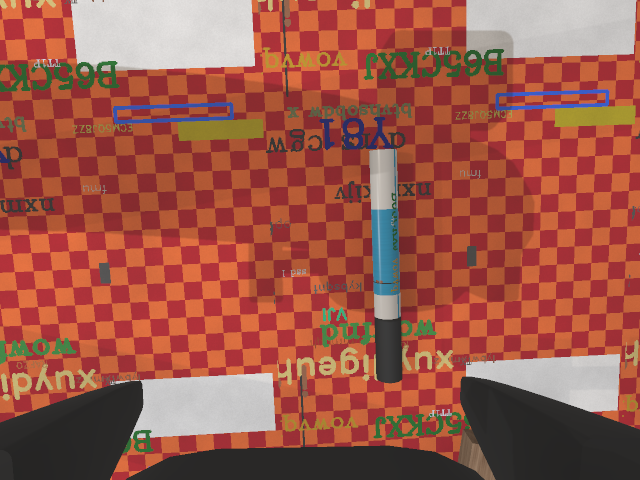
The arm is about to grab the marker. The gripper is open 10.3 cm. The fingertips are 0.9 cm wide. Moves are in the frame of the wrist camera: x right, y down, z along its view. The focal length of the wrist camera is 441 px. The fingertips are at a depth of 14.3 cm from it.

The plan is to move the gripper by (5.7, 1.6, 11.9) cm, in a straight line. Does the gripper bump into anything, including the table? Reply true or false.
false

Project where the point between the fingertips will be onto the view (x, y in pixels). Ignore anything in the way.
(407, 349)

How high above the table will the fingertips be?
2.0 cm

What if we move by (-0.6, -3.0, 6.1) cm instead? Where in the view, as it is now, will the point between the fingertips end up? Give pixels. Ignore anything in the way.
(296, 282)

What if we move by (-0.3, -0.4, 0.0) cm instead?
(295, 380)

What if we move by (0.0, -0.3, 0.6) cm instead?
(304, 377)
